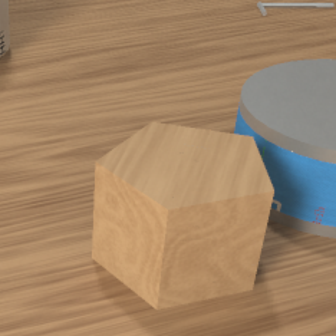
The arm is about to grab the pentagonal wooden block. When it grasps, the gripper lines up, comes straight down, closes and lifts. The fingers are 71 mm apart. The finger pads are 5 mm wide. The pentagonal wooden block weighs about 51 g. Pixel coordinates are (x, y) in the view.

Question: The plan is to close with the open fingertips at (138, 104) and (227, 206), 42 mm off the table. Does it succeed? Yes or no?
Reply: No
